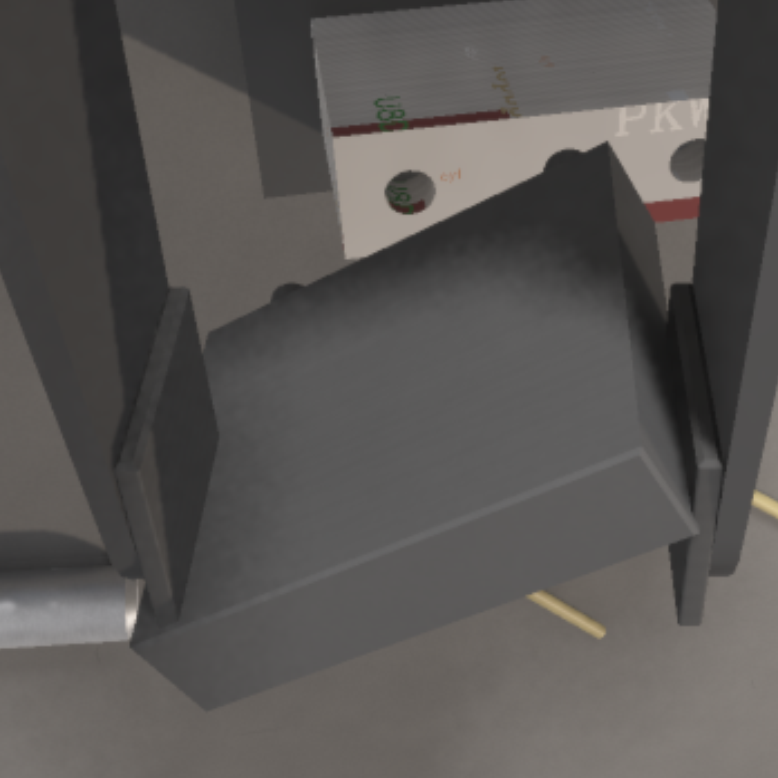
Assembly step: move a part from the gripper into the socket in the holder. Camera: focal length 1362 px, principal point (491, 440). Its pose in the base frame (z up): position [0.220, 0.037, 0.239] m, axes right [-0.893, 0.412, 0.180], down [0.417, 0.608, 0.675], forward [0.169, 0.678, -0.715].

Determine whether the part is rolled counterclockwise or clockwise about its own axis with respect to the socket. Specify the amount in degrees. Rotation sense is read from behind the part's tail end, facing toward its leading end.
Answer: counterclockwise, 29°
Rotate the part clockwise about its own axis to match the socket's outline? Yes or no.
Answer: yes
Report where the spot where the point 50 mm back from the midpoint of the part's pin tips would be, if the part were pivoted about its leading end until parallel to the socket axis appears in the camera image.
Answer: (515, 582)
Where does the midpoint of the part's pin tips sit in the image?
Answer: (426, 236)
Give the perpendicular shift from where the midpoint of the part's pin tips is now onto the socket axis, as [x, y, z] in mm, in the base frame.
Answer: [-14.3, 10.7, 0.0]
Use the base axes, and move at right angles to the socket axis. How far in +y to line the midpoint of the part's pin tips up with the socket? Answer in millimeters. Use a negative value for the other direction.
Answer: +10.7
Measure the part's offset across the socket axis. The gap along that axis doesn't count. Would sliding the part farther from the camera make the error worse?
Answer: No
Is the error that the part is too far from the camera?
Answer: No
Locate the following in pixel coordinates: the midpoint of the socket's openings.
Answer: (553, 176)
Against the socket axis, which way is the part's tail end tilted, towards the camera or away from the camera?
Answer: towards
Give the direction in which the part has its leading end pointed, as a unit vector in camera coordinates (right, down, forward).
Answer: [0.00, -0.68, 0.73]
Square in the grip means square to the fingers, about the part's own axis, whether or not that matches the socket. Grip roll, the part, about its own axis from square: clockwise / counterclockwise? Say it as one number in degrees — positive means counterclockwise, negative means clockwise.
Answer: +29
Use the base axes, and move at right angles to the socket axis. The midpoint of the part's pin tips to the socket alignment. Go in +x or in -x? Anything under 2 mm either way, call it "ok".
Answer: -x
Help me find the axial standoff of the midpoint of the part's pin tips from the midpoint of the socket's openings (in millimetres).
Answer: 14.7 mm
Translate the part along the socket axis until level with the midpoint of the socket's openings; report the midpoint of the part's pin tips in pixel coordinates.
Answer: (408, 164)
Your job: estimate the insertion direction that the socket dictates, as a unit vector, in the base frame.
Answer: [0.00, 0.00, -1.00]
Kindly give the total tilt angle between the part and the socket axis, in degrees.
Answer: 11°
